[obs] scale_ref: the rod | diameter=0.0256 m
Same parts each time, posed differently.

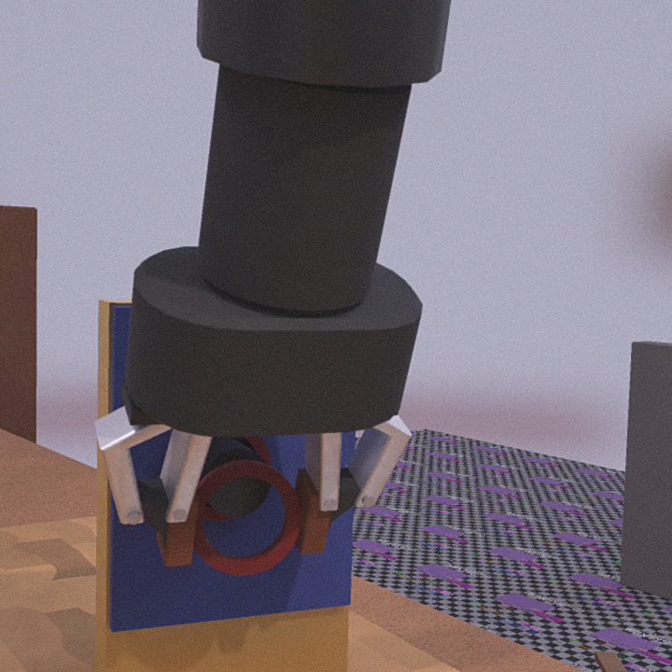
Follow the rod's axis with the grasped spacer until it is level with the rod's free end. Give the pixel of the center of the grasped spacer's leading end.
(236, 509)

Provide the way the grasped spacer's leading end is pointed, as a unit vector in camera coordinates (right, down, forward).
[-0.24, -0.07, 0.97]

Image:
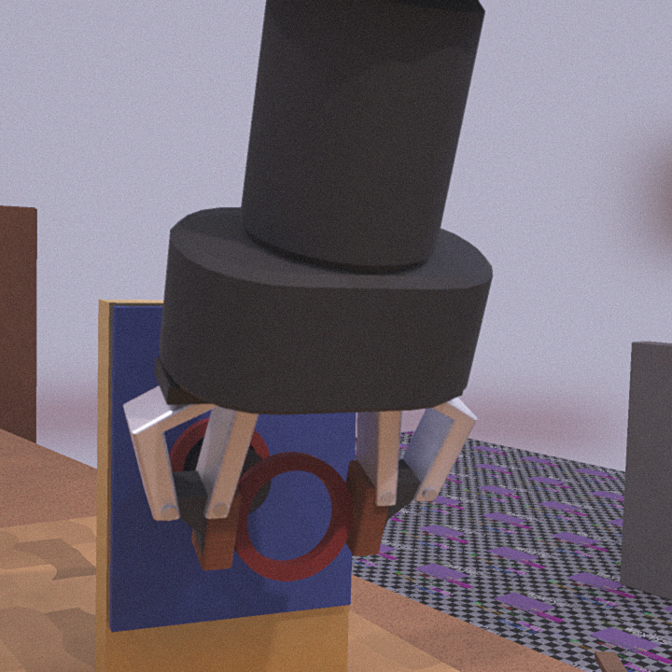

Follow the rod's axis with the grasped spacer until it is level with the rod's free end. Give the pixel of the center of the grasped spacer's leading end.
(243, 480)

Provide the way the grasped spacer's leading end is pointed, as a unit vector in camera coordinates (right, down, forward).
[-0.37, -0.08, 0.92]

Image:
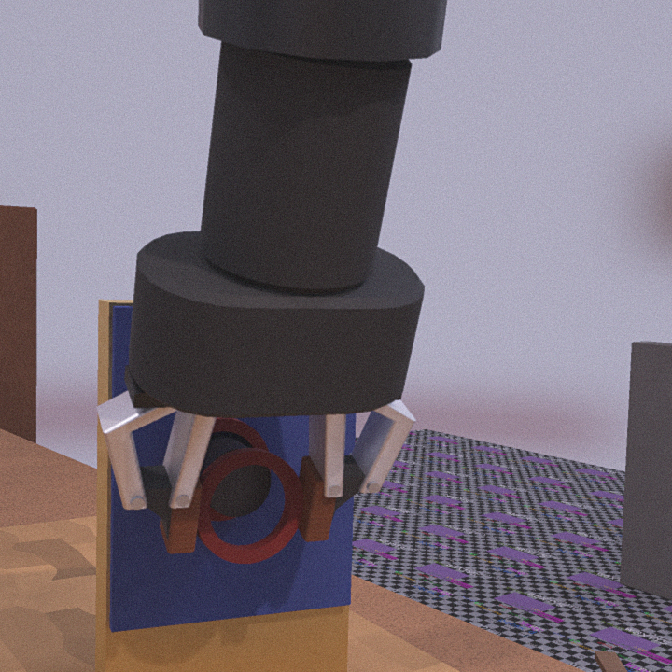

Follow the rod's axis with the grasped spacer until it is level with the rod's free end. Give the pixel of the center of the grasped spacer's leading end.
(237, 497)

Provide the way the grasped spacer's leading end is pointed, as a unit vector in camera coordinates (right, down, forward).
[-0.42, -0.08, 0.90]
